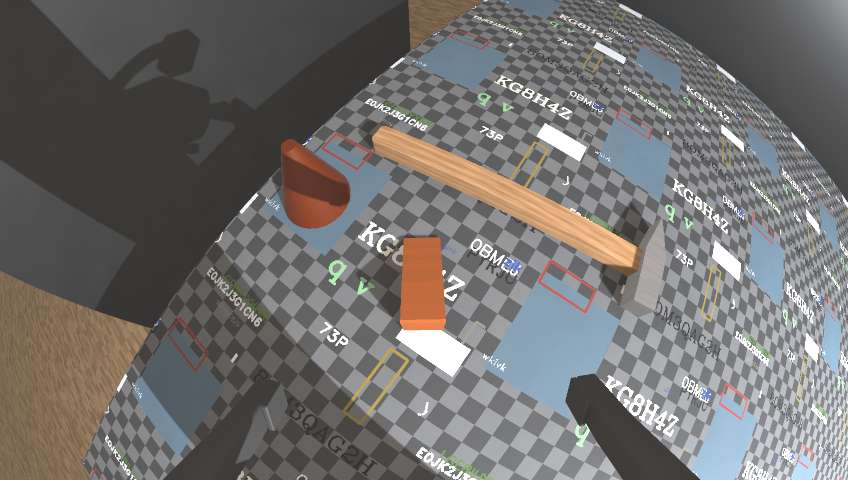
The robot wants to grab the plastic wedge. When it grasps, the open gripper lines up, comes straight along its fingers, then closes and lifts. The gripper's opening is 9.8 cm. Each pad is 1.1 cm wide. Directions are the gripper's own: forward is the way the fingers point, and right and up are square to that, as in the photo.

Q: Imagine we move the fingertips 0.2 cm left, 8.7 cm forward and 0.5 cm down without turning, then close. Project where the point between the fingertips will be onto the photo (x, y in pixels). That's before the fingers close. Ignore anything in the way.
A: (421, 308)

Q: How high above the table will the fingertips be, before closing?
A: 4.1 cm

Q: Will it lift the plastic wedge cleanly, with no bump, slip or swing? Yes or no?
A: No

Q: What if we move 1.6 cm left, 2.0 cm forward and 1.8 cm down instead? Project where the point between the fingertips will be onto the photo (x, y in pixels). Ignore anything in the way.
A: (386, 401)

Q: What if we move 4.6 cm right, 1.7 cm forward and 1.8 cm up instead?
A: (552, 324)

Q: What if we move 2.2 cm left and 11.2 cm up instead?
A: (339, 31)

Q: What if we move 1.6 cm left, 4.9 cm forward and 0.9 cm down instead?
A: (392, 349)
